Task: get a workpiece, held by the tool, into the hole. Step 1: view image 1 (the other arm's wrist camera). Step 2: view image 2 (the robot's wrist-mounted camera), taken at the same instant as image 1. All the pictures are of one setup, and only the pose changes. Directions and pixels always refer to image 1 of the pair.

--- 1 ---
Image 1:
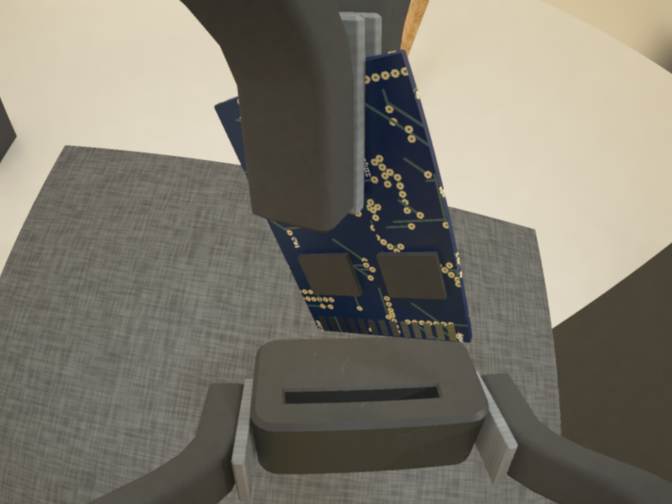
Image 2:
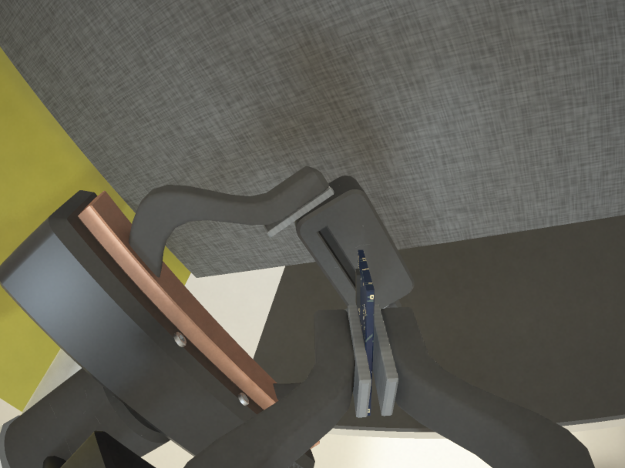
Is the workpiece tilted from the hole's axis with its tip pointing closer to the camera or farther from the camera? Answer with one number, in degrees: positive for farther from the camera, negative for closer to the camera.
5
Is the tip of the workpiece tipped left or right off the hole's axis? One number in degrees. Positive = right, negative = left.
19
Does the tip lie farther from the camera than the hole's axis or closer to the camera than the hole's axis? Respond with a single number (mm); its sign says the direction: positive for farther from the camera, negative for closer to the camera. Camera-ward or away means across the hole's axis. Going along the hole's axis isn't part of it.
1.1
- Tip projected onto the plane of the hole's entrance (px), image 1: [382, 391]
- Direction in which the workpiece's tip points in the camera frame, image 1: [0.35, 0.75, 0.55]

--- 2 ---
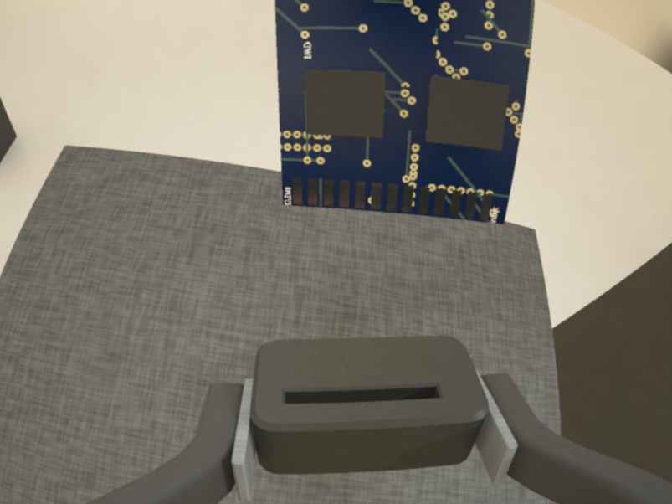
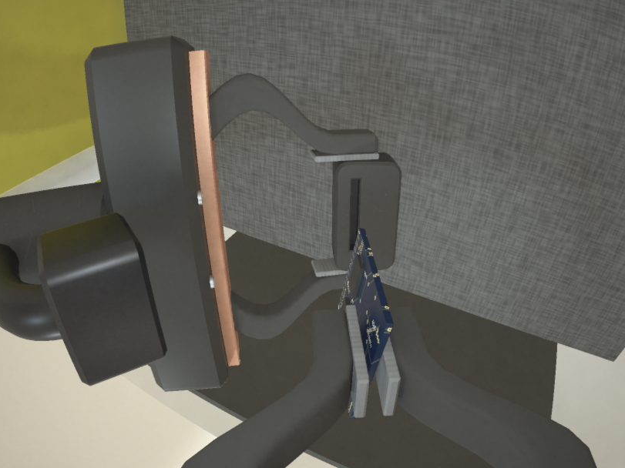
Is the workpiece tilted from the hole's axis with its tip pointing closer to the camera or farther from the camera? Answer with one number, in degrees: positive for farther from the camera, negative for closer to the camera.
0
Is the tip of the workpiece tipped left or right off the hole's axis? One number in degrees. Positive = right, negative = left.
0
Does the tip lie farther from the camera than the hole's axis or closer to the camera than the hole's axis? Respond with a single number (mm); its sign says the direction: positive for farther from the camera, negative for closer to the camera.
-5.6
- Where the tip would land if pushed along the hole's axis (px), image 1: [370, 417]
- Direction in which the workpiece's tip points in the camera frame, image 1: [0.02, 0.81, 0.59]

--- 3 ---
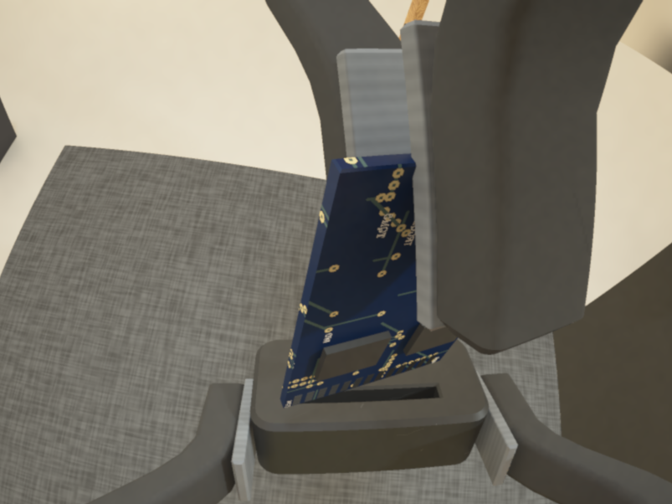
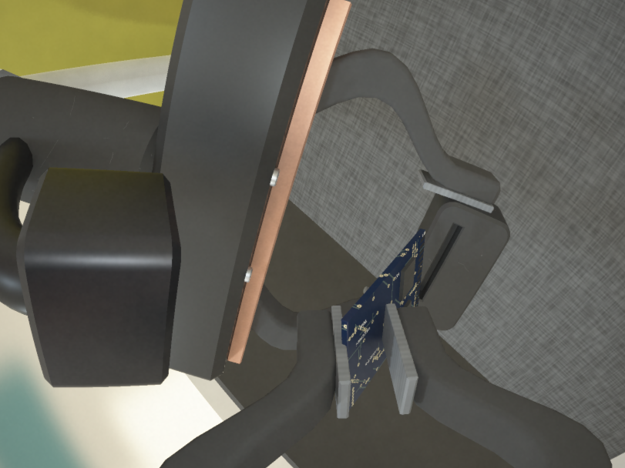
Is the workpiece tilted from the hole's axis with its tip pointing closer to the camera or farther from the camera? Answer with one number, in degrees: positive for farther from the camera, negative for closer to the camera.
17
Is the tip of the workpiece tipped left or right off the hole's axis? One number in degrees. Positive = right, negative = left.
-12
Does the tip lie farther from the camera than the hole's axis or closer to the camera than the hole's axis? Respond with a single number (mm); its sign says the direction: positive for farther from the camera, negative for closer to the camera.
-7.4
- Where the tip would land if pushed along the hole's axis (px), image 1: [360, 423]
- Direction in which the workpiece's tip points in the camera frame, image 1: [-0.14, 0.57, 0.81]

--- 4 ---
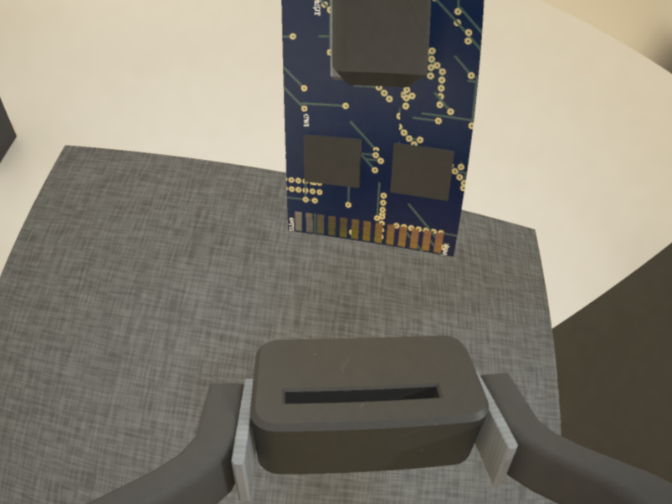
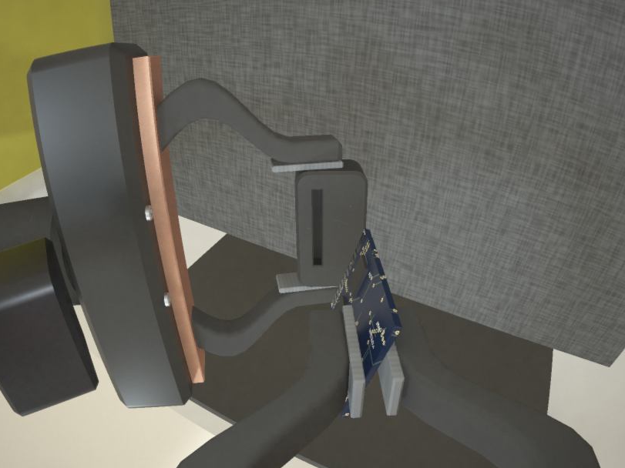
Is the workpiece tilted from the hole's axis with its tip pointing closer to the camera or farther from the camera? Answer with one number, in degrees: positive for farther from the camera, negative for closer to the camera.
0
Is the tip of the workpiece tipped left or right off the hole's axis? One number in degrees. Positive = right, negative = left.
0
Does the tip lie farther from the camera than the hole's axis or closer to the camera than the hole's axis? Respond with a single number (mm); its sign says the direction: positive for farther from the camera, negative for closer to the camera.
8.4
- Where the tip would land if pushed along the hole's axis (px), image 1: [359, 363]
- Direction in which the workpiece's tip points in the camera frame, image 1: [0.01, 0.81, 0.58]

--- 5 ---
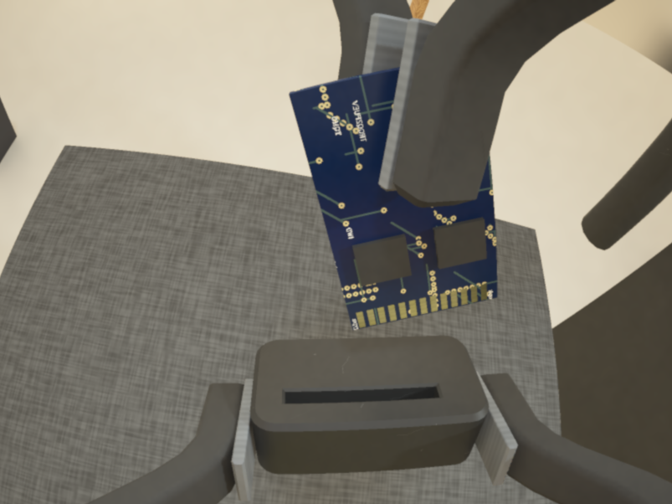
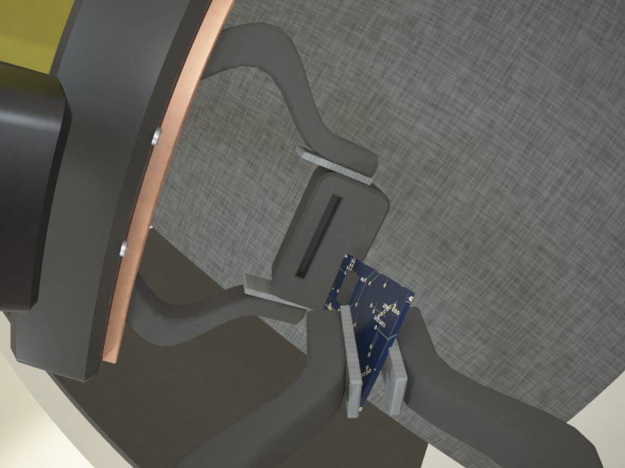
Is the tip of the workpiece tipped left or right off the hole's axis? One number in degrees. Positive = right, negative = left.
14
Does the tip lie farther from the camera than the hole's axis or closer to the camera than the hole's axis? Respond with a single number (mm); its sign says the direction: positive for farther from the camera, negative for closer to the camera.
10.7
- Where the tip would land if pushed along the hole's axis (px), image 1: [415, 363]
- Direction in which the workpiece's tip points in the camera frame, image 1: [0.25, 0.80, 0.54]

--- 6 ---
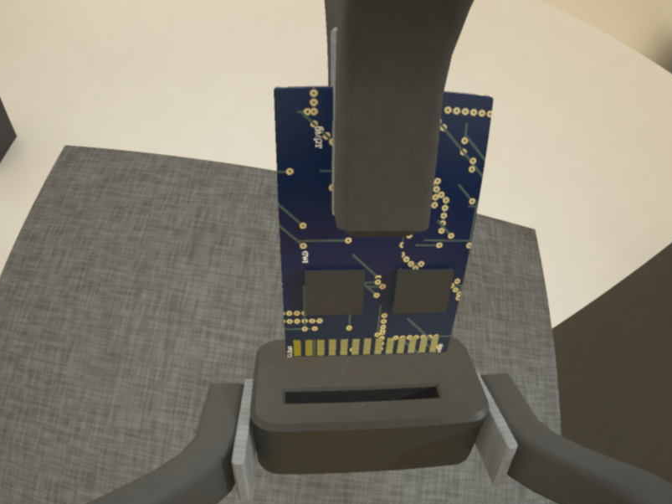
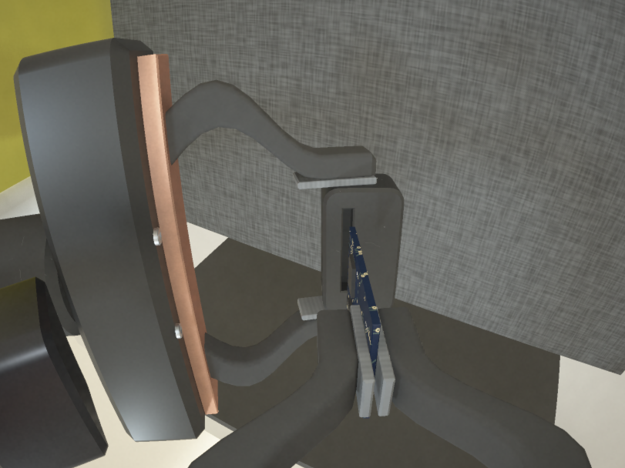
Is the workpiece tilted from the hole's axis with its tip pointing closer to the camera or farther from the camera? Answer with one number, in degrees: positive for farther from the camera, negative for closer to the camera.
0
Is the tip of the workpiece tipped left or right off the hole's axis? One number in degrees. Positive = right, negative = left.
0
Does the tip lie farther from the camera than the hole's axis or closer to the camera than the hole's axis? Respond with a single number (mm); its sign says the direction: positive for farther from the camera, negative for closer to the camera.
0.0
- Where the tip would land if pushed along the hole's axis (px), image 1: [363, 393]
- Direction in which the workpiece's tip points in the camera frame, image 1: [0.01, 0.81, 0.58]
